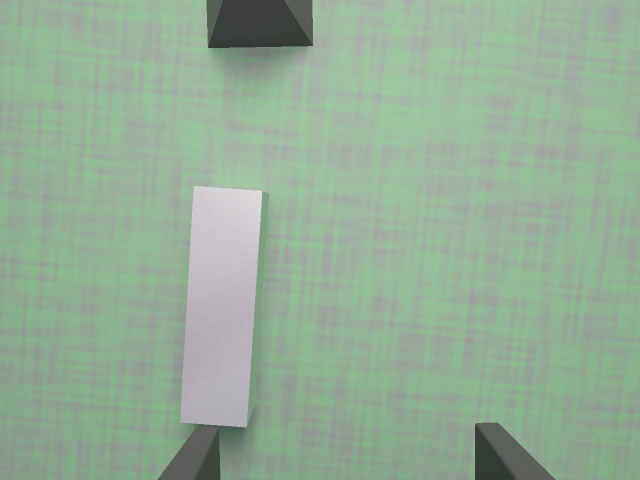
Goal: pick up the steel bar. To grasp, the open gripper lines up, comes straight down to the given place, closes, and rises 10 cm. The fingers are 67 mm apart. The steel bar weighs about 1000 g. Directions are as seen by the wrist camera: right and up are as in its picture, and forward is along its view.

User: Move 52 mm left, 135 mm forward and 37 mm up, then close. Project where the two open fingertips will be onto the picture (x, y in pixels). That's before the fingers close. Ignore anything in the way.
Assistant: [180, 282] and [299, 280]

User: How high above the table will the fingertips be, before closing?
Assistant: 7 mm

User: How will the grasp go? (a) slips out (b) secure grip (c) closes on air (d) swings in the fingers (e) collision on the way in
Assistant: b

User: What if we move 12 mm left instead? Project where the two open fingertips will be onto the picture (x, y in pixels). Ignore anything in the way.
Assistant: [174, 471] and [429, 467]
